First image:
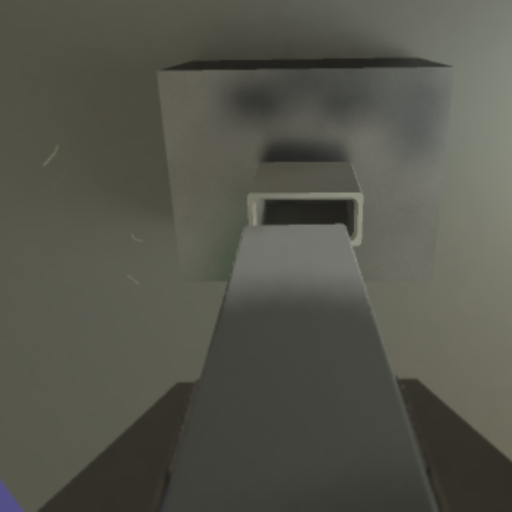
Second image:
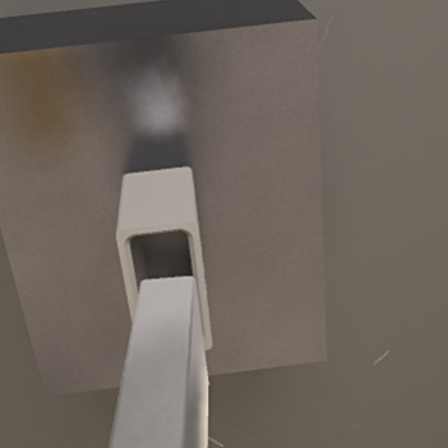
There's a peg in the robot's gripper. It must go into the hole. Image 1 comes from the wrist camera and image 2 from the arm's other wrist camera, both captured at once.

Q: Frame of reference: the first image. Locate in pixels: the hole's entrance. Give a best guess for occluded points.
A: (305, 219)

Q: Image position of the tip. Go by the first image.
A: (294, 243)

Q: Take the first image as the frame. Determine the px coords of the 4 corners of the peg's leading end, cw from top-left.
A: (243, 225), (345, 224), (345, 261), (245, 263)

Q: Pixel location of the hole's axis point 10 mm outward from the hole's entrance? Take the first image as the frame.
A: (305, 235)

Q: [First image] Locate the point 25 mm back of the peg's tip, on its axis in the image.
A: (295, 293)

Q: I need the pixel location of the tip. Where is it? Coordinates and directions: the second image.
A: (175, 335)

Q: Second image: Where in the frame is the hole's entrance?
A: (166, 292)

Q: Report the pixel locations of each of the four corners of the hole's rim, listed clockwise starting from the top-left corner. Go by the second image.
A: (127, 239), (187, 231), (201, 342), (147, 349)

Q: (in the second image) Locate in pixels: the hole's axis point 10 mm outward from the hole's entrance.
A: (167, 319)

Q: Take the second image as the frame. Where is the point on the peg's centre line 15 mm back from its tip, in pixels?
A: (171, 382)

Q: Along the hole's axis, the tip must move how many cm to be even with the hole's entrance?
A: 1.18 cm

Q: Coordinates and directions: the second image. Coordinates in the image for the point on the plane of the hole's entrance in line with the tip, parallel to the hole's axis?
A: (174, 302)

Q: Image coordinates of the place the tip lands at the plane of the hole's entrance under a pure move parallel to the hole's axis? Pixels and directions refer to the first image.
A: (295, 224)

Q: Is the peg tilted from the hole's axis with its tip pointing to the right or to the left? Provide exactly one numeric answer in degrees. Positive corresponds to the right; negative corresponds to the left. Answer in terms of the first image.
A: -2

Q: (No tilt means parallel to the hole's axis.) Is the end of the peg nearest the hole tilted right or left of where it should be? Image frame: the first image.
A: left

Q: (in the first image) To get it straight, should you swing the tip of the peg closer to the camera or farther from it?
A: closer

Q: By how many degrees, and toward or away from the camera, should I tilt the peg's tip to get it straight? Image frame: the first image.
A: 4 degrees, toward the camera.

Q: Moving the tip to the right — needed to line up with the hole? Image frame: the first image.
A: Yes

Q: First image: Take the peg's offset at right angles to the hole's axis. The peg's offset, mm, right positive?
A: -2.8 mm

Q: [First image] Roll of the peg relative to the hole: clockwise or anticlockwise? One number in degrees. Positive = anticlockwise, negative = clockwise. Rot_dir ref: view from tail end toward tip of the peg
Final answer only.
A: 0

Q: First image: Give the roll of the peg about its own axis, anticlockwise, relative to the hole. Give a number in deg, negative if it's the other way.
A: 0

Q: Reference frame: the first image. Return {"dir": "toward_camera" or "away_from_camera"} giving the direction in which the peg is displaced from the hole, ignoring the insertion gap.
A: {"dir": "away_from_camera"}

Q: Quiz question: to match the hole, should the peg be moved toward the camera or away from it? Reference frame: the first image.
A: Toward it
